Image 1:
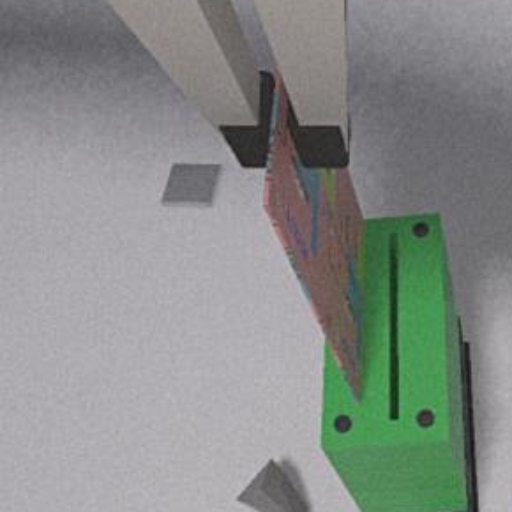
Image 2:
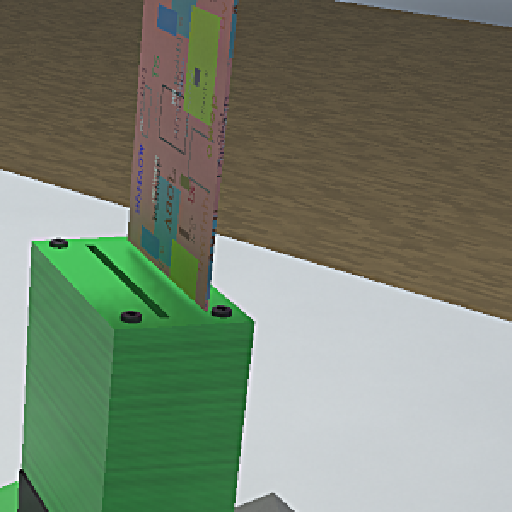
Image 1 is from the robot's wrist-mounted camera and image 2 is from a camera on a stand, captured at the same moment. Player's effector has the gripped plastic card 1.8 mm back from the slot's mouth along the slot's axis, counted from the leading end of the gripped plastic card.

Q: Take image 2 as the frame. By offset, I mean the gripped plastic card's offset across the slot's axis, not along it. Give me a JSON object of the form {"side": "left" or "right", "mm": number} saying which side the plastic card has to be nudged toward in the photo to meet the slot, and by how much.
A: {"side": "left", "mm": 9.0}
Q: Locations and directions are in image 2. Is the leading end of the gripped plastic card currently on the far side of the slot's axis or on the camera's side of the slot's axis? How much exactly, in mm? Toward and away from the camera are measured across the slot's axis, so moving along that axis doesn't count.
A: 0.1 mm to the camera's side
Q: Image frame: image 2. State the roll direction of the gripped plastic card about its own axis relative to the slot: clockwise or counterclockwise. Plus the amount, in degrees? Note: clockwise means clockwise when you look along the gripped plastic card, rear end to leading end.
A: 0.6° clockwise
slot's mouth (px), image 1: [393, 320]
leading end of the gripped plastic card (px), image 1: [361, 308]
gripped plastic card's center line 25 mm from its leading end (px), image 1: [342, 259]
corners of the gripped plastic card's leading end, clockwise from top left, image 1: [361, 228], [364, 227], [360, 399], [356, 399]
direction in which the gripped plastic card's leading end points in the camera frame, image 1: [0.11, 0.50, 0.86]
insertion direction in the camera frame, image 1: [0.11, 0.50, 0.86]
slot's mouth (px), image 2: [125, 279]
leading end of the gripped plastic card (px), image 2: [165, 273]
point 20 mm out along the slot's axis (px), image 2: [131, 193]
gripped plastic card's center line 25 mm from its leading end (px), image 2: [173, 165]
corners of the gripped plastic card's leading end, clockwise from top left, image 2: [128, 242], [132, 242], [205, 309], [201, 309]
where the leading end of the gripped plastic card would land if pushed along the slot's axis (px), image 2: [164, 281]
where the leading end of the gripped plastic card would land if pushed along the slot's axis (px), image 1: [362, 312]
